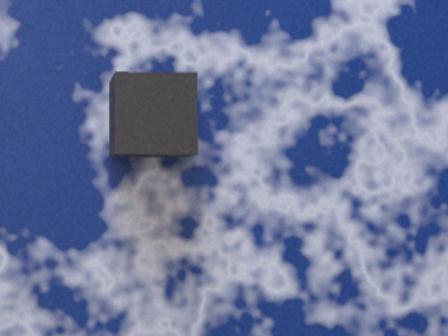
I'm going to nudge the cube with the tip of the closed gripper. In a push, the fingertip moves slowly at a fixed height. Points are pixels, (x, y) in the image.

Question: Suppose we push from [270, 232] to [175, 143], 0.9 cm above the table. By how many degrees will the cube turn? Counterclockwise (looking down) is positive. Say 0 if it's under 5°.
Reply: 0
